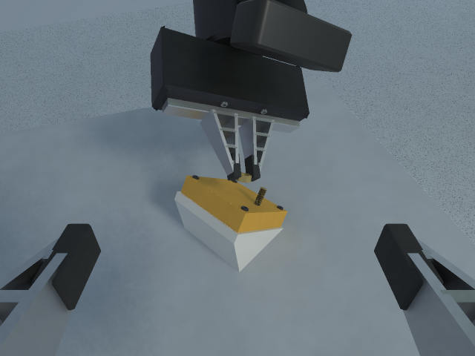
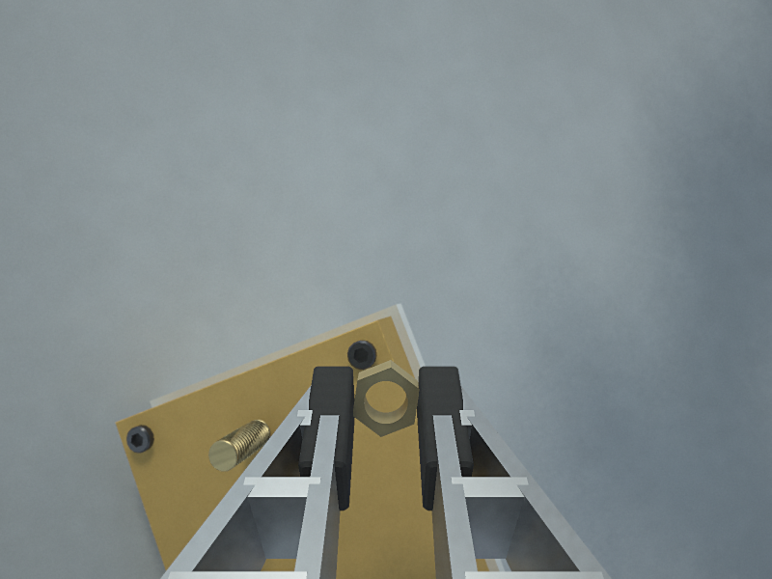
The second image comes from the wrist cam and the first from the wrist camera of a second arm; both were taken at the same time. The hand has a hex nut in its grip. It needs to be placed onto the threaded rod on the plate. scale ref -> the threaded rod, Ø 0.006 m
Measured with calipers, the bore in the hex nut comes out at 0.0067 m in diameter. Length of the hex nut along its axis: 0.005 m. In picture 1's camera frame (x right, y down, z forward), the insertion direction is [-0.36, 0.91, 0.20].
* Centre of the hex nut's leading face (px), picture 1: (243, 180)
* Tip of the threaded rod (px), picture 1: (263, 188)
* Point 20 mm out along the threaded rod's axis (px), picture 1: (273, 165)
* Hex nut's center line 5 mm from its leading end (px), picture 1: (244, 174)
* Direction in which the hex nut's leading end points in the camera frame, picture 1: [-0.17, 0.96, 0.21]
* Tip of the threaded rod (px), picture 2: (222, 456)
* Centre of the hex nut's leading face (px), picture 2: (385, 392)
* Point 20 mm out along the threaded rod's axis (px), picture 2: (153, 501)
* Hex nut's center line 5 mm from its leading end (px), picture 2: (385, 402)
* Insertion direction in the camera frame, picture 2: [0.18, 0.00, 0.98]
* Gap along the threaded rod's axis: 5.0 mm
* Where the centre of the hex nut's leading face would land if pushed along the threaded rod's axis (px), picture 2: (391, 386)
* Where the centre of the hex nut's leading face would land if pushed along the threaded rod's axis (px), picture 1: (240, 187)
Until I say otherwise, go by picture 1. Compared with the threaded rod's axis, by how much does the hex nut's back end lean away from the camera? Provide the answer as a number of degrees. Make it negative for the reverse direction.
-2
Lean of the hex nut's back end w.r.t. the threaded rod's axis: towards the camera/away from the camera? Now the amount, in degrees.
Towards, 2°
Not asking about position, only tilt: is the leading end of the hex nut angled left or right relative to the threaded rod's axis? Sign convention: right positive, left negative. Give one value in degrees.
+12
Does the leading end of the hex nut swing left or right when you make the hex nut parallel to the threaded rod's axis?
Left
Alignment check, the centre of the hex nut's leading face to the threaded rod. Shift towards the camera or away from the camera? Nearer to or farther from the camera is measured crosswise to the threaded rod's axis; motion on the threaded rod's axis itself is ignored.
Away
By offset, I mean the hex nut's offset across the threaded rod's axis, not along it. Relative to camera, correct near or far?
Far
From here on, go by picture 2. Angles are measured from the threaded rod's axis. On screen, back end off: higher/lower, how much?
Lower, 5°
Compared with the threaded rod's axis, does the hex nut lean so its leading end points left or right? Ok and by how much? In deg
Left, 10°
